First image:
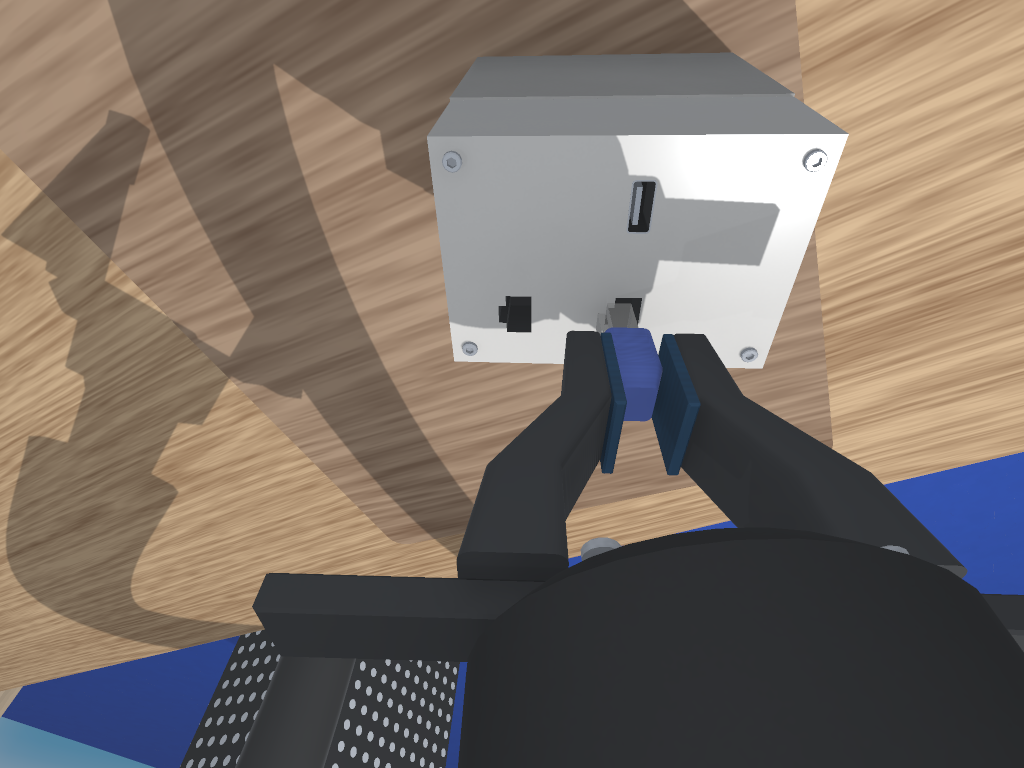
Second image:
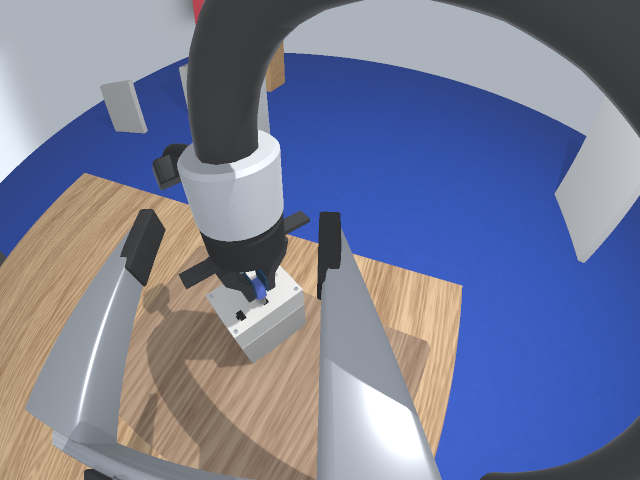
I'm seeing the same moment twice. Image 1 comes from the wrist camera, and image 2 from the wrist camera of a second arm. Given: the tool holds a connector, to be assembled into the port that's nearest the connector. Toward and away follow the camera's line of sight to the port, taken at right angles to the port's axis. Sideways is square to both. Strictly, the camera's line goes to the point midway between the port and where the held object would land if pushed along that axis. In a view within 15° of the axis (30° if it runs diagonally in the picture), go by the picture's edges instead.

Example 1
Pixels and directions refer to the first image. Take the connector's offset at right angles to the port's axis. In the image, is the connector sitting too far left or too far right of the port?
Left
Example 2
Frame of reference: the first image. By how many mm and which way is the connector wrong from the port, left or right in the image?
3 mm left
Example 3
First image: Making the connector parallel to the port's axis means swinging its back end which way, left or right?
Left
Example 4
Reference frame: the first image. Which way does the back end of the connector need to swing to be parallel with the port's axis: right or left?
Left
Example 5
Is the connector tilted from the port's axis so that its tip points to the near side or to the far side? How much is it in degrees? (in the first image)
Far side, 1.2 deg
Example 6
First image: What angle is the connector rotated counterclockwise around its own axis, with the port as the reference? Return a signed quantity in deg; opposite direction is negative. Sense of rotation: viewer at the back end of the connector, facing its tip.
-2.1
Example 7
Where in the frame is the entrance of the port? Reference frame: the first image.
[626, 316]
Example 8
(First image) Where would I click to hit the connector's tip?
[616, 320]
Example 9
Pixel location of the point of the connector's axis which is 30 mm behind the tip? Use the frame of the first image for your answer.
[632, 387]
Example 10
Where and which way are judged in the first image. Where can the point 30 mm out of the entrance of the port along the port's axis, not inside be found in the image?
[638, 384]
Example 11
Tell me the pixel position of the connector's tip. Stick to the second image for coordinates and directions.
[261, 300]
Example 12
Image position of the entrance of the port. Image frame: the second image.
[263, 300]
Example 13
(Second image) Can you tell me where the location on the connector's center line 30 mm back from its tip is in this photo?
[257, 285]
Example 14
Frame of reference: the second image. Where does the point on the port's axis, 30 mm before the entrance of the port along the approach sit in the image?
[259, 286]
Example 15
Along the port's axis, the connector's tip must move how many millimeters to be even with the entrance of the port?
2 mm
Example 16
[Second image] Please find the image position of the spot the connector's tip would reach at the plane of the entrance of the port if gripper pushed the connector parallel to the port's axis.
[261, 301]
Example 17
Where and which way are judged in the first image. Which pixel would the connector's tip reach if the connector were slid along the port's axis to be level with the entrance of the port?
[615, 316]
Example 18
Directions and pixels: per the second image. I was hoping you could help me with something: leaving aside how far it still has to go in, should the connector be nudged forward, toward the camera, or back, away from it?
back
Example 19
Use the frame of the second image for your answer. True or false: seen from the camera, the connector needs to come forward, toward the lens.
False
